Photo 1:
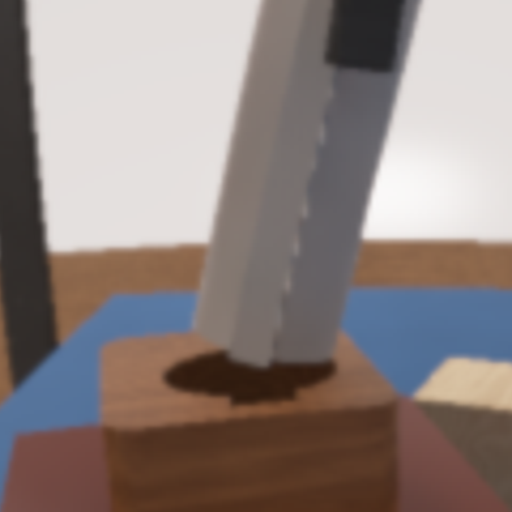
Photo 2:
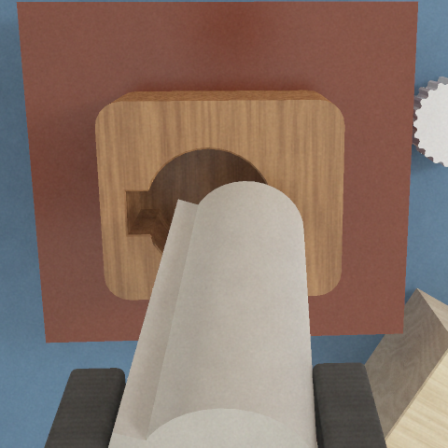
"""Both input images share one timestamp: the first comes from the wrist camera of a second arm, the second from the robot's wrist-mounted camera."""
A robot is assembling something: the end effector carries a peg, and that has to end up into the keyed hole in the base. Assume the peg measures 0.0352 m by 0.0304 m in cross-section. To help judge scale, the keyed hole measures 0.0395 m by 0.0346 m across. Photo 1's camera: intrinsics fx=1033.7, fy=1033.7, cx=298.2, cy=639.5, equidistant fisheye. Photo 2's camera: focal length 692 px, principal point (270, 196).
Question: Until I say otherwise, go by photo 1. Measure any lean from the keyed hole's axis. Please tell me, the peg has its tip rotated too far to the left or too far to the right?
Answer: Too far to the left.

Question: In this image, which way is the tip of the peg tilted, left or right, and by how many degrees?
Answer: Left, 14.1 degrees

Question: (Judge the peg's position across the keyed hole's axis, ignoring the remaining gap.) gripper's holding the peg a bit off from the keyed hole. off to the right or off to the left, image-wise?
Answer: to the right

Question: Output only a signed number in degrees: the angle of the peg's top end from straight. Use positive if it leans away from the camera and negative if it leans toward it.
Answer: -2.0

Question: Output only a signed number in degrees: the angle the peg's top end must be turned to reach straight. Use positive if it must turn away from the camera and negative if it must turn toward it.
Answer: 2.0

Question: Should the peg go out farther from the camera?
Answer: No

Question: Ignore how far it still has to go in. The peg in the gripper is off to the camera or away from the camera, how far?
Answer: Away from the camera, 10.7 mm.

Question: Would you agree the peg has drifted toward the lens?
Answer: No
